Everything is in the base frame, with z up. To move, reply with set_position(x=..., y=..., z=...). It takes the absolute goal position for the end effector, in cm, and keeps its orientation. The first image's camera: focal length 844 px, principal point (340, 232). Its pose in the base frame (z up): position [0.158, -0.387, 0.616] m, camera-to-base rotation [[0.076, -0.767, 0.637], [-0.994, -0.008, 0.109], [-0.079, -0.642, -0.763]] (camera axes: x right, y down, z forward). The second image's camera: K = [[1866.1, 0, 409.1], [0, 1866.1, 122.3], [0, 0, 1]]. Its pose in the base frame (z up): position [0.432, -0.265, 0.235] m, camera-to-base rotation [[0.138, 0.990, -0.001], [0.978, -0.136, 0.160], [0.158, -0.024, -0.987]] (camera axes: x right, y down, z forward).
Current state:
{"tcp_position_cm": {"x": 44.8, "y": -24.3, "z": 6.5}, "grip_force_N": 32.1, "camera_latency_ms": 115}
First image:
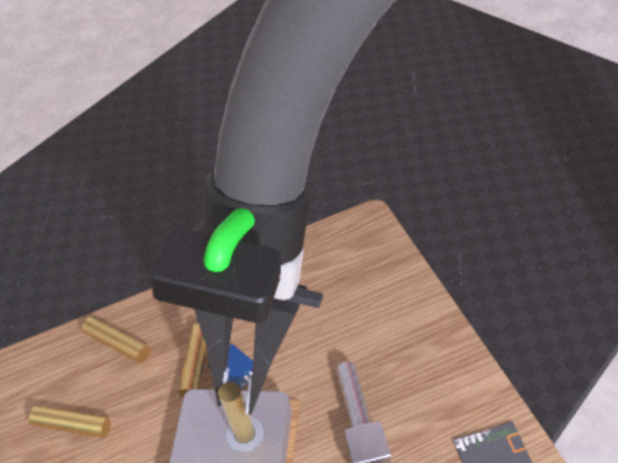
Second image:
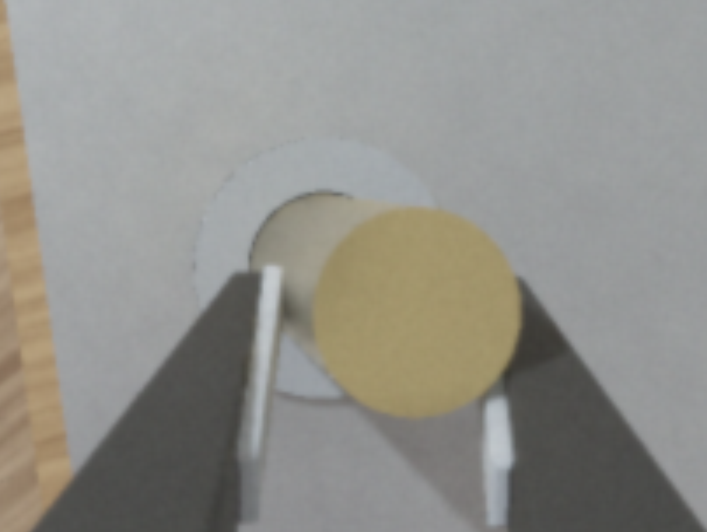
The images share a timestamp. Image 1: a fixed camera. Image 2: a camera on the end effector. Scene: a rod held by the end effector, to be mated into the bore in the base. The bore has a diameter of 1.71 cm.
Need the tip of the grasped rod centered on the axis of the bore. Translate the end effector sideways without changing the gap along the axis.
set_position(x=44.8, y=-24.3, z=6.5)
